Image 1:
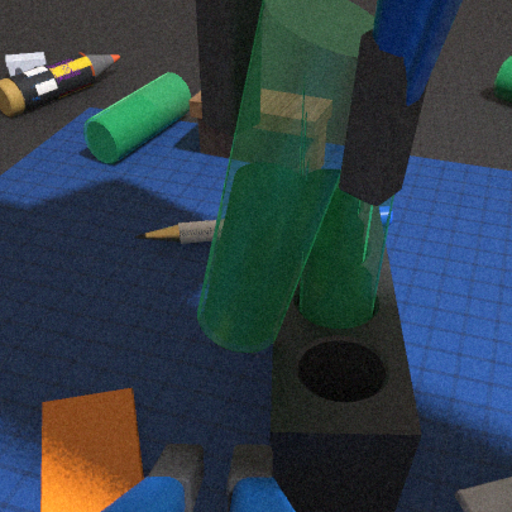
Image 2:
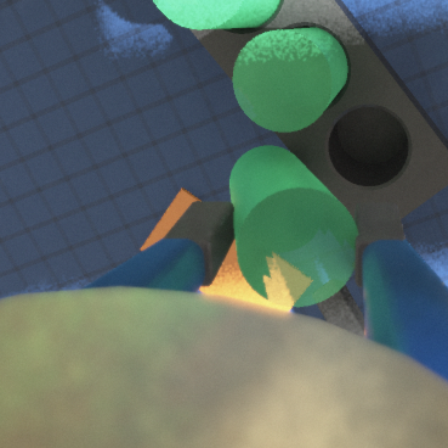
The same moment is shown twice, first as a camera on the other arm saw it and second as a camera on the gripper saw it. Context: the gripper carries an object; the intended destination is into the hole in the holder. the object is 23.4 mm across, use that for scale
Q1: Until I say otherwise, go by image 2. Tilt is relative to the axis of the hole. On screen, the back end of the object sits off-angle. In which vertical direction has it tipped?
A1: Up
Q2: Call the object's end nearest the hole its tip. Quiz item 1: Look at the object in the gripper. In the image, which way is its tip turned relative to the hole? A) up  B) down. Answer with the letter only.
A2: B
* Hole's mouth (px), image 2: (368, 148)
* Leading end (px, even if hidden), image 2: (268, 183)
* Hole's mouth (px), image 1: (342, 367)
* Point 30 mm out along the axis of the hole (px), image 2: (363, 170)
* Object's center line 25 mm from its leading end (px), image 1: (259, 252)
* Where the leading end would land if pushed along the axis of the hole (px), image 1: (238, 339)
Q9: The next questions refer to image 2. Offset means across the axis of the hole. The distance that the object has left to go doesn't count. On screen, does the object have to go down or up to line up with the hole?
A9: Up
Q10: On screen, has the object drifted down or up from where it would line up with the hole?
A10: Down
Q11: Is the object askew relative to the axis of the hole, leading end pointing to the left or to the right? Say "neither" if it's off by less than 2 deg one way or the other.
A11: Left
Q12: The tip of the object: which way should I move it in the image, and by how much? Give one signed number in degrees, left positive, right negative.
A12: -16°
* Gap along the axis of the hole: 6.1 mm
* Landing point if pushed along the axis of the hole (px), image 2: (272, 178)
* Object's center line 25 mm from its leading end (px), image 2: (275, 199)
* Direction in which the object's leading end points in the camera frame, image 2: [-0.22, -0.21, 0.95]
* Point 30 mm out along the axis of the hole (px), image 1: (355, 274)
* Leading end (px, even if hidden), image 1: (237, 323)
